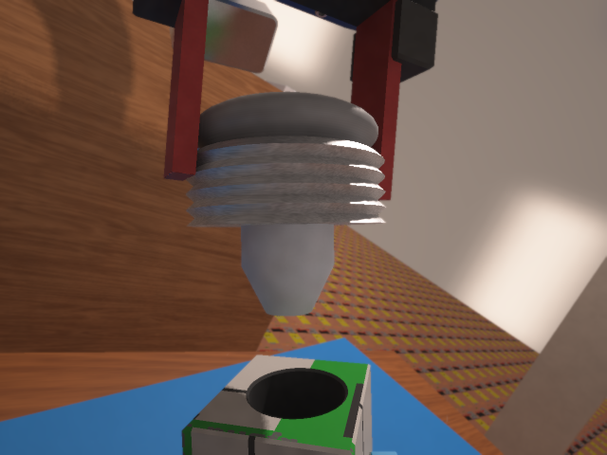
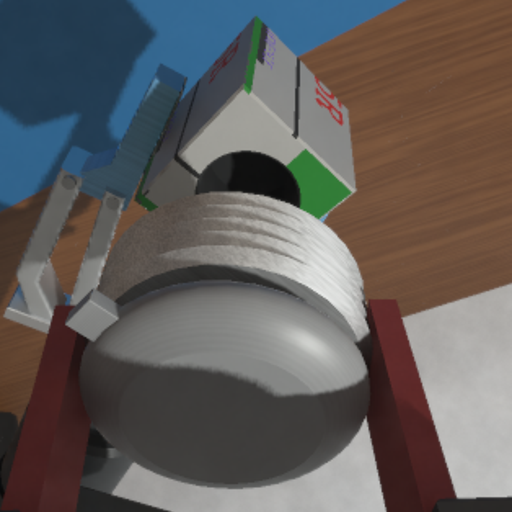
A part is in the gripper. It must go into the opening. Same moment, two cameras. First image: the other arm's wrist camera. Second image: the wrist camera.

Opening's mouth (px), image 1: (297, 389)

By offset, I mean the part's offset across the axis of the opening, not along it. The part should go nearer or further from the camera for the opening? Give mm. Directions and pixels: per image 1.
Nearer, 2 mm.

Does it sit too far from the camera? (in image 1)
Yes.
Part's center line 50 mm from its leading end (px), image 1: (286, 144)
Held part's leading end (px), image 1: (288, 310)
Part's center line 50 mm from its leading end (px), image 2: (224, 390)

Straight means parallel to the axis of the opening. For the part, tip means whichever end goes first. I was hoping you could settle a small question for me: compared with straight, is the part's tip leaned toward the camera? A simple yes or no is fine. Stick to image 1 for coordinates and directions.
Yes
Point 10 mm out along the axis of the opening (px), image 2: (245, 219)
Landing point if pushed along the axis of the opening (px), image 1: (291, 387)
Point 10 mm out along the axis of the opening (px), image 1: (296, 356)
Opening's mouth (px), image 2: (247, 199)
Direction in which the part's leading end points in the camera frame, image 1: [0.02, 1.00, -0.01]
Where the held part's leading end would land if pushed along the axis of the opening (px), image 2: (244, 191)

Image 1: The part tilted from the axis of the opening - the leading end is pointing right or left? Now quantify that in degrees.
Left, 1°
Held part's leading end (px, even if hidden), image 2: (238, 241)

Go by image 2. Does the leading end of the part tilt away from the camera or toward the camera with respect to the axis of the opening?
Away

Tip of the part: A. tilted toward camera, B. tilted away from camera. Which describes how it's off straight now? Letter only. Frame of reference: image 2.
B

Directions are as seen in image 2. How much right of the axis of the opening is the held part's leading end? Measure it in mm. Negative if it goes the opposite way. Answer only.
-1

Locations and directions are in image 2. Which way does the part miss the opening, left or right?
left
